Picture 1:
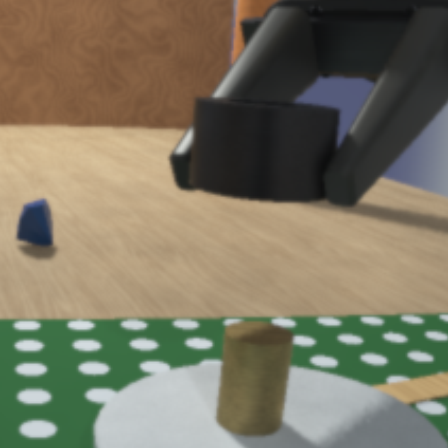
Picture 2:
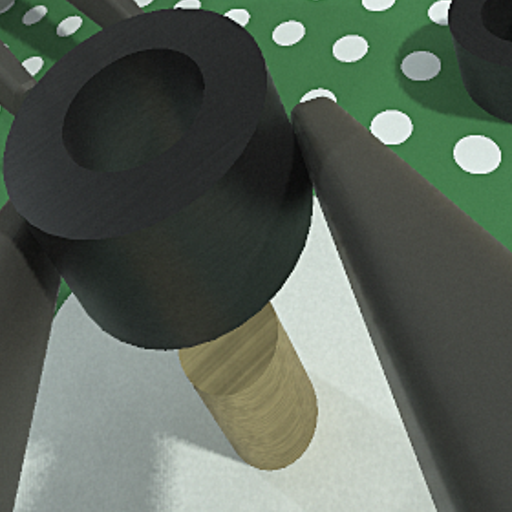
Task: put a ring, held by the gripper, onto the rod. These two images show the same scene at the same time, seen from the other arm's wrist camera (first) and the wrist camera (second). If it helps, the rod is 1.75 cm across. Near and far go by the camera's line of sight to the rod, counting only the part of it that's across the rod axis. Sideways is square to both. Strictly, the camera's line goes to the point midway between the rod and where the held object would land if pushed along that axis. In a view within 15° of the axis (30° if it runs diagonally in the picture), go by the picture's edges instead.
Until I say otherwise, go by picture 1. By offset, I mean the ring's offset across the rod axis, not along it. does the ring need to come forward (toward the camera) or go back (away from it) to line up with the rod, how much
forward, 5.8 mm
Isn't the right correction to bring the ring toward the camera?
Yes
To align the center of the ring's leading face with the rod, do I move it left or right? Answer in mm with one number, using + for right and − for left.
3.3
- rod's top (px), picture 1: [259, 332]
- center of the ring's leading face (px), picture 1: [261, 188]
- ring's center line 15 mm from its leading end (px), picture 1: [265, 128]
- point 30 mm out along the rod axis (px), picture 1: [272, 215]
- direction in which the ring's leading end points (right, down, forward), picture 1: [-0.05, 0.96, 0.29]
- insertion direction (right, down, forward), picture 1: [-0.06, 0.96, 0.27]
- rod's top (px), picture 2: [227, 334]
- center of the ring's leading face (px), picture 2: [188, 211]
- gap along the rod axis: 35.5 mm
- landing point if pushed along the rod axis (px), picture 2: [263, 348]
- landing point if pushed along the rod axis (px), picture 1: [247, 323]
